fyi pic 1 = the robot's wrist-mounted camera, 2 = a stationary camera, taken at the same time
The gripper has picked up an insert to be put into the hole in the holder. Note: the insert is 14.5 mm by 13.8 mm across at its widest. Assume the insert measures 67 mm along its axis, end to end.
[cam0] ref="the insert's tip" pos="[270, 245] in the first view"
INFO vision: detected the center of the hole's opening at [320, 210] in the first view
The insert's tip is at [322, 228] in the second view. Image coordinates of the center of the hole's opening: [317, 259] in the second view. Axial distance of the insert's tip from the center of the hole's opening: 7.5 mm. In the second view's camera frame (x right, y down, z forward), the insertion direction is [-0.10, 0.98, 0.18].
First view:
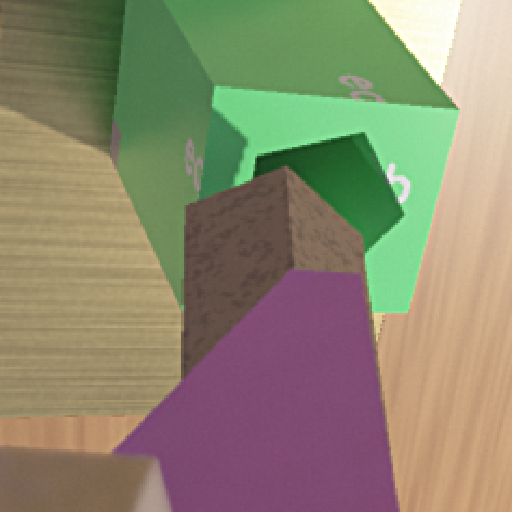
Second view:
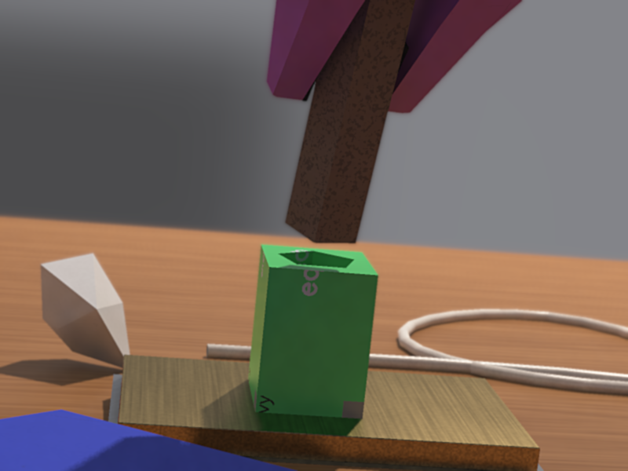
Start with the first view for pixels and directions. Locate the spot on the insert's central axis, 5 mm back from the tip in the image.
[272, 279]

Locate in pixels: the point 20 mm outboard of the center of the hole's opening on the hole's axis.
[398, 334]

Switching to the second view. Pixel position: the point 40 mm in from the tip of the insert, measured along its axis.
[368, 33]

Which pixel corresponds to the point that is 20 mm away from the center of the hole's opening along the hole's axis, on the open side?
[327, 160]

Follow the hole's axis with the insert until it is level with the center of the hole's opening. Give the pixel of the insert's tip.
[318, 266]

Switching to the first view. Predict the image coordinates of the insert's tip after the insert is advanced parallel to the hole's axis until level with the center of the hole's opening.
[245, 200]

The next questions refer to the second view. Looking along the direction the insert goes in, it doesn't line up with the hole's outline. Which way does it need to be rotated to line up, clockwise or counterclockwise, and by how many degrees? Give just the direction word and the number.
clockwise 19

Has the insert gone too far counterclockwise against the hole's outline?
Yes

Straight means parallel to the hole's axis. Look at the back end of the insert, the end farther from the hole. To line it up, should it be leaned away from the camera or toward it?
Away

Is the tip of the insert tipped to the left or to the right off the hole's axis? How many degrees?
left, 7°

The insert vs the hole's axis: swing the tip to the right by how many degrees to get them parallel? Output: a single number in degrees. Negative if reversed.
7

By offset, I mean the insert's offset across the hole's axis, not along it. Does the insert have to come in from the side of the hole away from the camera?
No

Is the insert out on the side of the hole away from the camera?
No

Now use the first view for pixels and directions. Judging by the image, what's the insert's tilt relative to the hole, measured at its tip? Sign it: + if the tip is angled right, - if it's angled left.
14°
